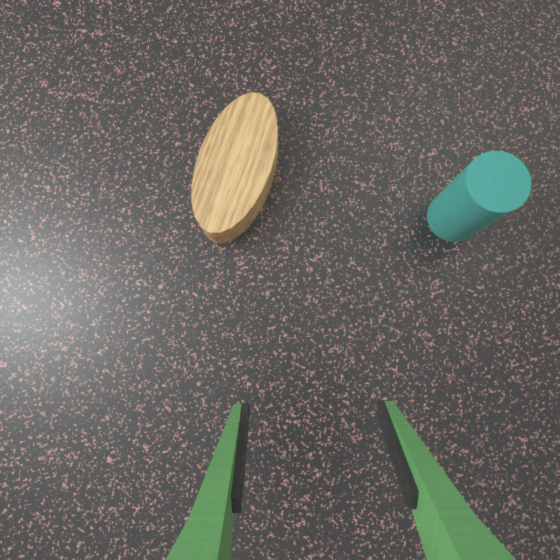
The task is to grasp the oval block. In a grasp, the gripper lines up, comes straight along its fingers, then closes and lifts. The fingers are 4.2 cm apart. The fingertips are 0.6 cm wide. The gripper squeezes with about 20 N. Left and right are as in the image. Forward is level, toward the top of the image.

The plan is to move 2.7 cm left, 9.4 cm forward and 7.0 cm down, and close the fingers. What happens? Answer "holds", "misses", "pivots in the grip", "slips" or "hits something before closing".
hits something before closing

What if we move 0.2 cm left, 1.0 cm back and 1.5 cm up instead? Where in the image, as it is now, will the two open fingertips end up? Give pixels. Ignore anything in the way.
(239, 453) and (382, 450)

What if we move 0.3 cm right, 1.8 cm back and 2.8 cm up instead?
(250, 497) and (412, 493)

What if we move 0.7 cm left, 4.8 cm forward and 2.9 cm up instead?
(218, 247) and (366, 243)

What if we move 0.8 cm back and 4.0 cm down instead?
(256, 417) and (356, 415)
